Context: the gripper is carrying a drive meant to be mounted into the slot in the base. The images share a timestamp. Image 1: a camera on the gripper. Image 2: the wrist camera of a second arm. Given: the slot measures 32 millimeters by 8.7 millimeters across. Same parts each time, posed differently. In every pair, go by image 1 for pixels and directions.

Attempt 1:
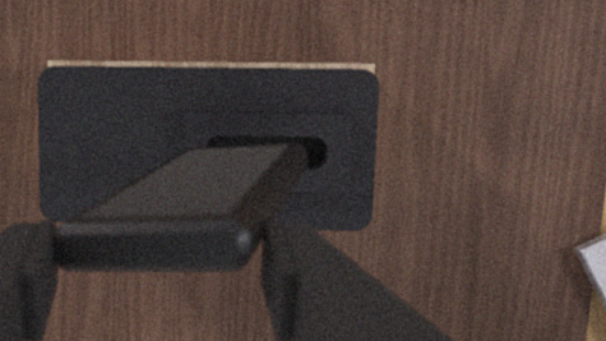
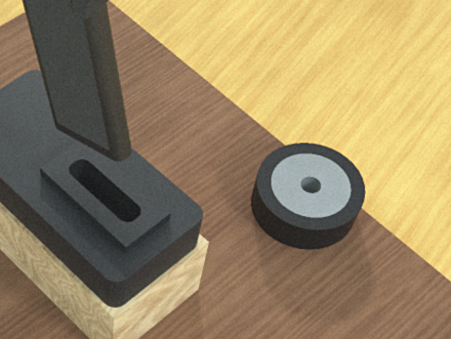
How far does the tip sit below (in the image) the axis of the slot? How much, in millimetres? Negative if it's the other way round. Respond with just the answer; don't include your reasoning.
0
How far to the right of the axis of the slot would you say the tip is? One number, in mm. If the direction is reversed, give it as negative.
-6
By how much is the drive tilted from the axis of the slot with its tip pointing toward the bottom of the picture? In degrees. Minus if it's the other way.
-3
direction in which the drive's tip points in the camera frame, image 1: [0.29, -0.20, 0.94]
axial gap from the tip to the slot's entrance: 20 mm

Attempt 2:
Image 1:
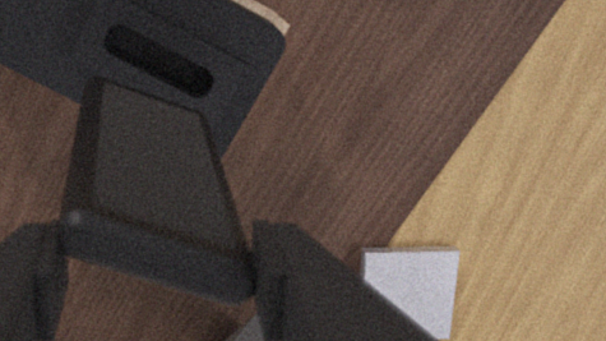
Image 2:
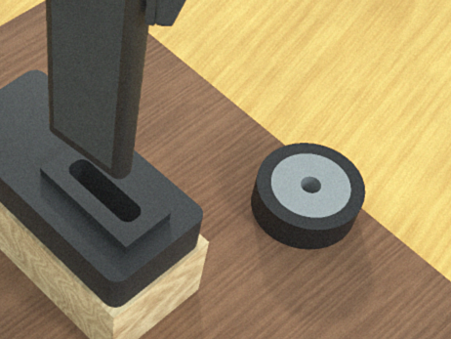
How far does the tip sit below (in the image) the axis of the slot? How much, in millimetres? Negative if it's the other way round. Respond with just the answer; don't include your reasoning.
6
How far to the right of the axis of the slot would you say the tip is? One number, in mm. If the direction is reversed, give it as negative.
-3
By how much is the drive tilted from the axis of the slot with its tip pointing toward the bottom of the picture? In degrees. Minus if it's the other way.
-3
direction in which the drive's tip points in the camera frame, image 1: [-0.04, -0.38, 0.92]
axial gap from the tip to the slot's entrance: 27 mm

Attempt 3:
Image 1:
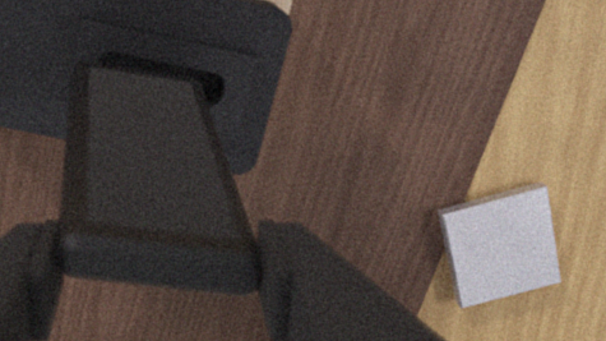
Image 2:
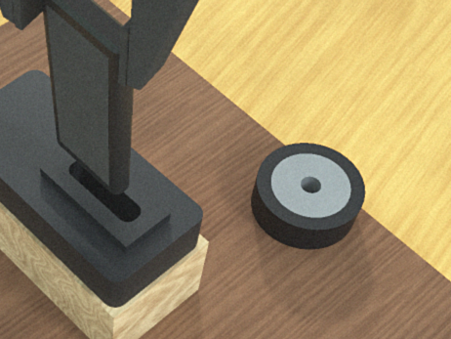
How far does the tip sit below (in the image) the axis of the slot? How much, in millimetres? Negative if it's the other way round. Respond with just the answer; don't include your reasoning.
-1
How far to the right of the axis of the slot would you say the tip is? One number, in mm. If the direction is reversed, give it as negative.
-6
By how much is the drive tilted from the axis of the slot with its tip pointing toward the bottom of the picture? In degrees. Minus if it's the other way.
-8
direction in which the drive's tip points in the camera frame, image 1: [-0.08, -0.47, 0.88]
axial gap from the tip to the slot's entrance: 9 mm

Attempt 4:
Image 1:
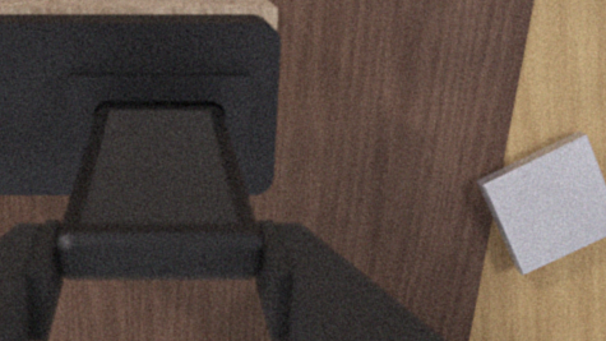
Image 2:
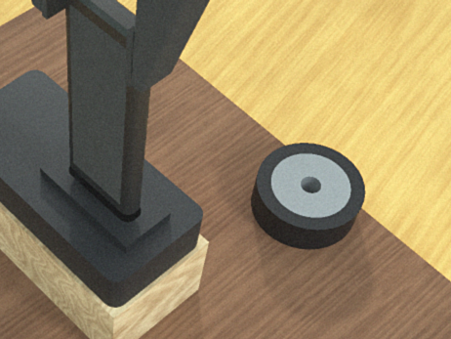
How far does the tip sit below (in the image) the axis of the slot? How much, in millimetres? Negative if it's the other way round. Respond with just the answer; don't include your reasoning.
0
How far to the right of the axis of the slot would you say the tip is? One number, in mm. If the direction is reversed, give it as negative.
0
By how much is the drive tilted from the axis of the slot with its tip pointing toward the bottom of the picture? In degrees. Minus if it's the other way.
0
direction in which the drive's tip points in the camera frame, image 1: [0.00, -0.34, 0.94]
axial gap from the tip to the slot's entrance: 2 mm
